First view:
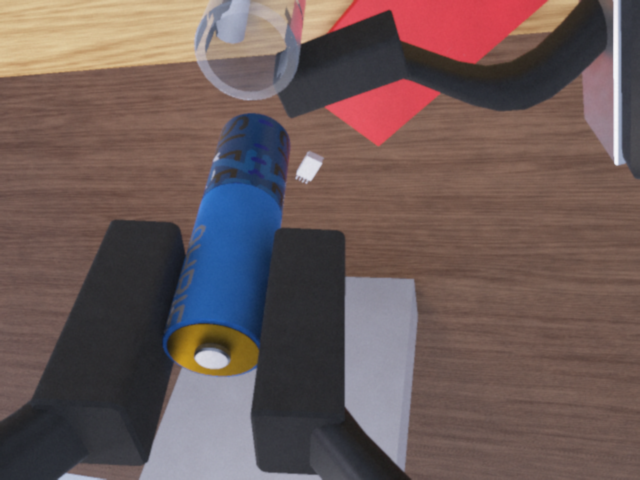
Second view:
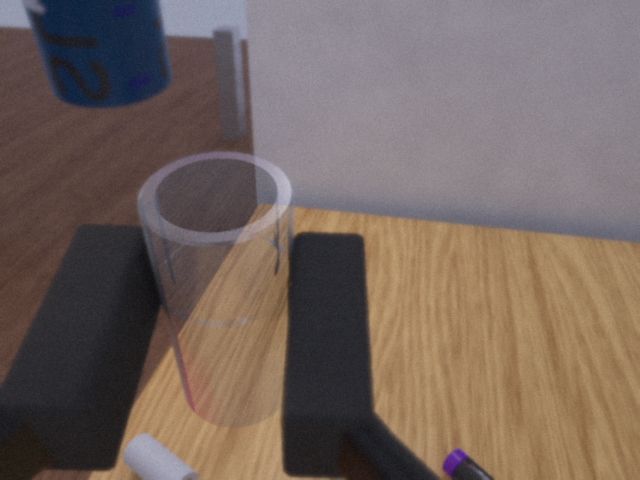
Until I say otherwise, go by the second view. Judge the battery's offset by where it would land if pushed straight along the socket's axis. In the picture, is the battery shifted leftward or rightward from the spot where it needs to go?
It's shifted leftward.
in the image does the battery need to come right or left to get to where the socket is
right
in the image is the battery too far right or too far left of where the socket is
too far left
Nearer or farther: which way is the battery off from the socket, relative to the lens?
Farther
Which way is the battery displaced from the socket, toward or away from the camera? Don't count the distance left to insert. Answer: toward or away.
away
